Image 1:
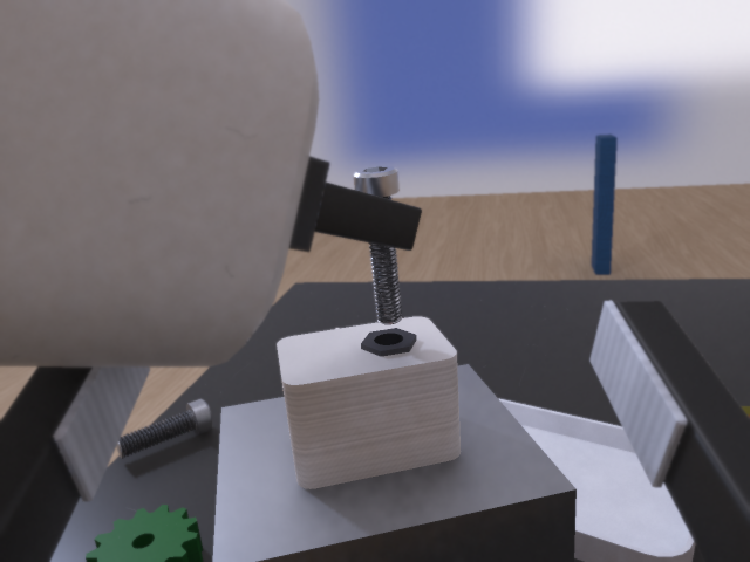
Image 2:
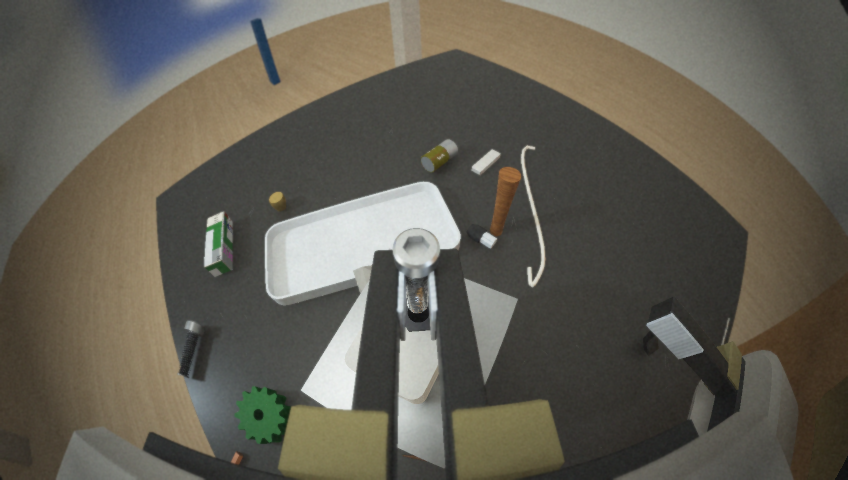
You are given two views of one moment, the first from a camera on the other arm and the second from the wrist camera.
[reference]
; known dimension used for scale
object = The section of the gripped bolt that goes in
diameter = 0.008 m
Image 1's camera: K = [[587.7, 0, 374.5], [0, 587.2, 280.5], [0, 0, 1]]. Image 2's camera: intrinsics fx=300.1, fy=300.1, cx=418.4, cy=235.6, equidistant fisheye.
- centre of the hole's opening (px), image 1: x=388, y=339
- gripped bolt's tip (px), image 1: x=389, y=319
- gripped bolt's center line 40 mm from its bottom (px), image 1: x=377, y=191
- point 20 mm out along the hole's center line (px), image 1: x=383, y=277
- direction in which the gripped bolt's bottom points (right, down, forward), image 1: [0.10, 0.92, 0.38]
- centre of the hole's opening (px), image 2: x=418, y=312
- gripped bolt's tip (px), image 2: x=417, y=304
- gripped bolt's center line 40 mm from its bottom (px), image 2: x=416, y=257
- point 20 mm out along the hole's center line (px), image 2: x=415, y=292
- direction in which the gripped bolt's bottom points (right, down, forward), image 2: [0.00, 0.53, 0.85]
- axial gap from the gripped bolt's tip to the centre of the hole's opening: 0.61 cm
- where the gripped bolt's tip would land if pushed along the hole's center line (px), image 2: x=418, y=309
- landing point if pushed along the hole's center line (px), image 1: x=391, y=337

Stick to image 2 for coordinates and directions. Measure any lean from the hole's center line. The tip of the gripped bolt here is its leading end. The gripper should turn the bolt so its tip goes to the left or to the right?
So the tip goes to the right.

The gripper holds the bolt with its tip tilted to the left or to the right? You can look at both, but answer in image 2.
The tip is tilted to the left.

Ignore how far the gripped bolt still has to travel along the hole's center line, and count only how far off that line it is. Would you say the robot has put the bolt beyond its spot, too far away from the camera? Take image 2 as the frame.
Yes

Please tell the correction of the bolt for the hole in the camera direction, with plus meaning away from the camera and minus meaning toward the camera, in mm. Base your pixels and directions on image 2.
-1.1 mm

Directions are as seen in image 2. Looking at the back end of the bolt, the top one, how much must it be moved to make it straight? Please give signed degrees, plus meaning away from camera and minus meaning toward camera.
+4°

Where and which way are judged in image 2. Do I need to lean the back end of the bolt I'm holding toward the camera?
No.
